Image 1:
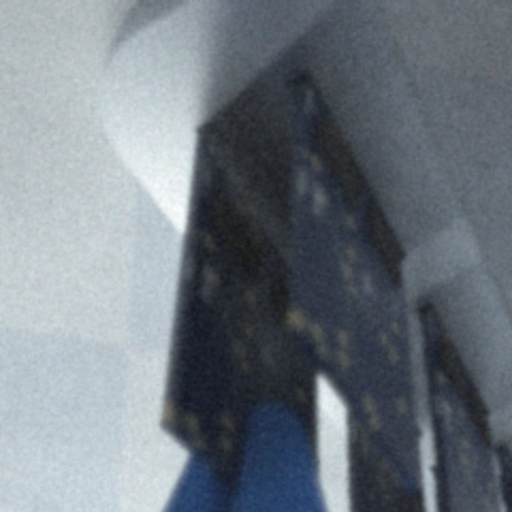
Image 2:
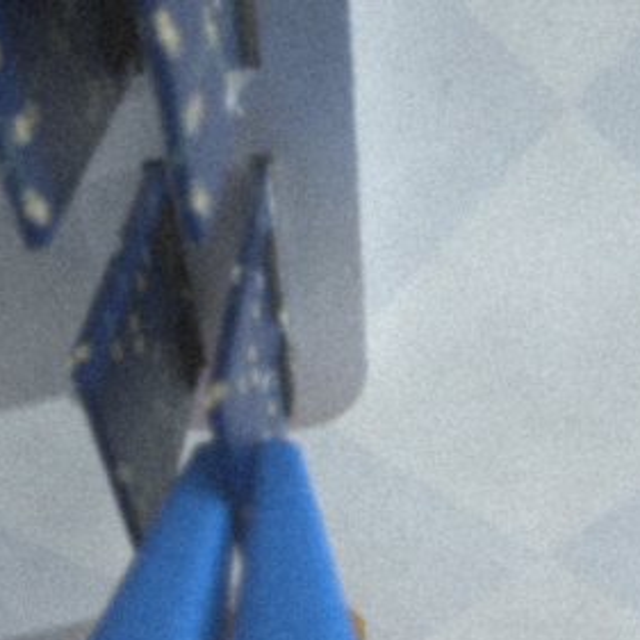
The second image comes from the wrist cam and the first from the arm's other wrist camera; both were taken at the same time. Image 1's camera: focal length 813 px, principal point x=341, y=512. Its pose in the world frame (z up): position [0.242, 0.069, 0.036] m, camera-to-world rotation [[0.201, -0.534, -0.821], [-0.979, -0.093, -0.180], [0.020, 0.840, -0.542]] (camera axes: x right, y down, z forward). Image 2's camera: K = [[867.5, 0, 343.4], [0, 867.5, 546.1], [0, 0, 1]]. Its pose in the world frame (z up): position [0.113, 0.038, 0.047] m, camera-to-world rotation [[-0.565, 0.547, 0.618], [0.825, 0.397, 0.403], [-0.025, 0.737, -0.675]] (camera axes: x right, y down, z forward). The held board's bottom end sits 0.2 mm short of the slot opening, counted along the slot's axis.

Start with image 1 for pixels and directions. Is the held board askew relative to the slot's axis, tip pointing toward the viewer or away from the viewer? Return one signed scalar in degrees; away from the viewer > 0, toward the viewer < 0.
0

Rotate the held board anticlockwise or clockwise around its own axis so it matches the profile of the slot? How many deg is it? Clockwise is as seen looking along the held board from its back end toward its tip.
0°

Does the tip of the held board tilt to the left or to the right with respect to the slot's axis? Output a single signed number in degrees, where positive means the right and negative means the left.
0
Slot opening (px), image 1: x=266, y=217
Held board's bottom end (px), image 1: x=262, y=218
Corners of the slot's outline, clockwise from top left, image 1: x=193, y=128, x=213, y=118, x=327, y=290, x=309, y=297
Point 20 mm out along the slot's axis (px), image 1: x=262, y=321
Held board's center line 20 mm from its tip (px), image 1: x=258, y=321
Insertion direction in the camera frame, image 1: [-0.02, -0.84, 0.54]
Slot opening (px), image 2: x=274, y=269
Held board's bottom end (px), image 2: x=277, y=271
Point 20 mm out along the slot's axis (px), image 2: x=260, y=357
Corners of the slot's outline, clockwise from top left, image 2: x=246, y=154, x=271, y=153, x=296, y=364, x=276, y=365
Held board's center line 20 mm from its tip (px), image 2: x=264, y=360
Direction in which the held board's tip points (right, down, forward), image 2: [0.03, -0.74, 0.67]
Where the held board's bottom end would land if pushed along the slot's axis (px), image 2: x=277, y=271
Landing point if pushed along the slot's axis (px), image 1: x=262, y=217
